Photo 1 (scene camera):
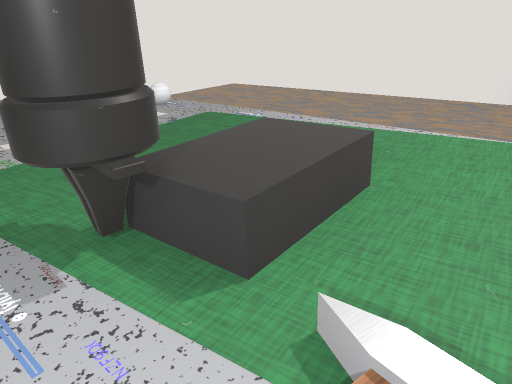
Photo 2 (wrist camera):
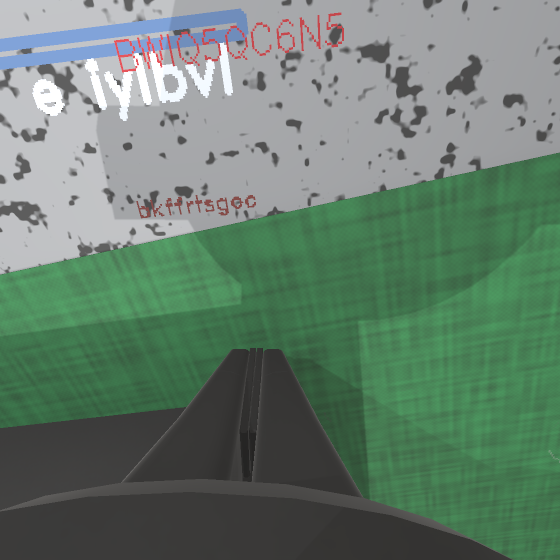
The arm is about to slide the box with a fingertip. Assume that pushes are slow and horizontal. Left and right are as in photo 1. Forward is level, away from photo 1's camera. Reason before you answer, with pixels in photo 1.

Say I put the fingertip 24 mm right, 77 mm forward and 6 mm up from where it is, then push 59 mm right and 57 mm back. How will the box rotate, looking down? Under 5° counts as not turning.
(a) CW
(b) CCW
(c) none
Center of mass: (258, 175)
Path: (169, 177) to (237, 203)
Looking along the push, its line passes 28 mm right of the center of mass.
Pushing on the right turns it counterclockwise.
Answer: b
